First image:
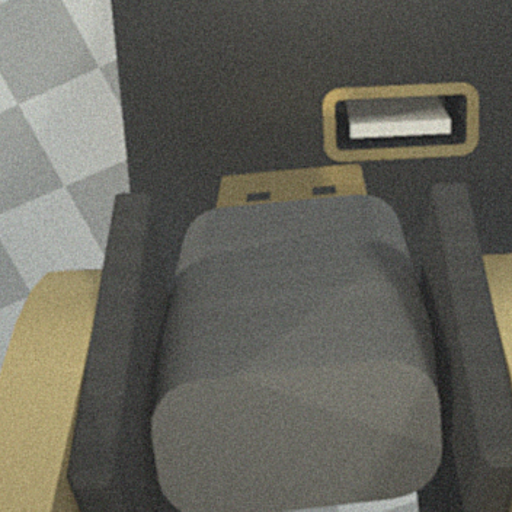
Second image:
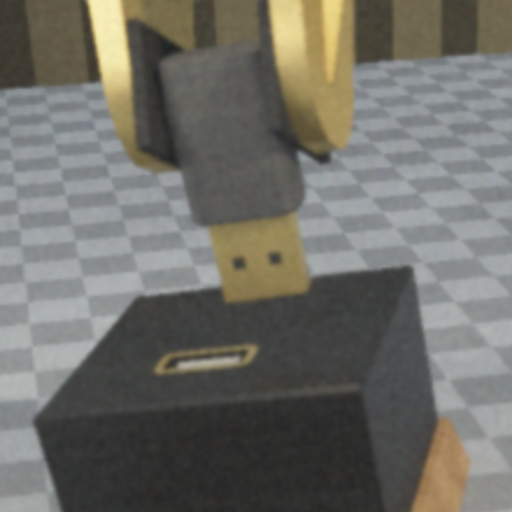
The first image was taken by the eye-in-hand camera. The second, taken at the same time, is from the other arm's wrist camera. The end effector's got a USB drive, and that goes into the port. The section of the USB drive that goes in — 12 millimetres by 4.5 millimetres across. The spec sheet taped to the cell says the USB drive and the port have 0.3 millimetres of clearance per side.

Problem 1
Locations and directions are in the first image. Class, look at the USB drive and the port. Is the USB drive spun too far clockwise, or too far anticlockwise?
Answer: anticlockwise

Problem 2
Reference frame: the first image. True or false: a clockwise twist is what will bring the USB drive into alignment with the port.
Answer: True

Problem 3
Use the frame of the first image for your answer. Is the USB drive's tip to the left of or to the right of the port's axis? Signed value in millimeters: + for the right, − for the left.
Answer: -10.9

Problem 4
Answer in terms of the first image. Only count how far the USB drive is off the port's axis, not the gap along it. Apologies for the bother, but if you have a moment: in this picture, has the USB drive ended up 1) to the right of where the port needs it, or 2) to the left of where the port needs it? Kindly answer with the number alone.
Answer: 2

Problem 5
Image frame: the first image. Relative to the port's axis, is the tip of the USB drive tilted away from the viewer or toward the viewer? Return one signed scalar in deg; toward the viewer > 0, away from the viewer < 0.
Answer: -1

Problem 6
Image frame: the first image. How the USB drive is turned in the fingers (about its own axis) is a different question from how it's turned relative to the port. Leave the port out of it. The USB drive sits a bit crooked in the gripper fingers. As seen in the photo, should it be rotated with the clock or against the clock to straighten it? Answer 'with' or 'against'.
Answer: with

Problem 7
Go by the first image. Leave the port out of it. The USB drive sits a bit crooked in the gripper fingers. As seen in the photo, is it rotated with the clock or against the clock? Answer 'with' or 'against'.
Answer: against

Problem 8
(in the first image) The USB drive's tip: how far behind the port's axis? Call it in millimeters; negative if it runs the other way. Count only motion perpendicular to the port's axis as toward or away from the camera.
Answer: 1.7

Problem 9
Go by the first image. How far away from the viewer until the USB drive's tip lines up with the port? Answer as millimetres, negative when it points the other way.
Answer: -1.7

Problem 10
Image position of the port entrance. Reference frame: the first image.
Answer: (401, 122)

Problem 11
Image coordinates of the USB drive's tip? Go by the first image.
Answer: (293, 193)

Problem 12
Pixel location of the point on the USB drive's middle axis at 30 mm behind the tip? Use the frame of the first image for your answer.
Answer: (298, 398)

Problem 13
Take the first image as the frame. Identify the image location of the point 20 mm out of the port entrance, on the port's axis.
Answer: (435, 207)

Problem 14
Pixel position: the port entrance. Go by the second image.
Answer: (205, 359)

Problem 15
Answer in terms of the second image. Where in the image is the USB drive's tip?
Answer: (268, 293)

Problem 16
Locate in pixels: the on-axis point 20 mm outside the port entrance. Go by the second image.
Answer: (173, 226)

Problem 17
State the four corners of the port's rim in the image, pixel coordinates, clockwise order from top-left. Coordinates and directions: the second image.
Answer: (170, 356), (251, 348), (242, 362), (160, 370)

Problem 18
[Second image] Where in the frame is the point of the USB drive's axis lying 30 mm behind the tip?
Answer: (221, 80)

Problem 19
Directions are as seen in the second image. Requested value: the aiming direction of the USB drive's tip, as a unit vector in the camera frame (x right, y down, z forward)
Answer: [0.18, 0.84, 0.51]

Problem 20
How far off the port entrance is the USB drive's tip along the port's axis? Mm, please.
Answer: 7.8 mm

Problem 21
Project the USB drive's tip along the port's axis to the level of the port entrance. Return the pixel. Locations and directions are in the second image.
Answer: (279, 343)

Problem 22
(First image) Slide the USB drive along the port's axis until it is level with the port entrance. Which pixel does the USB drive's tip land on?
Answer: (292, 161)
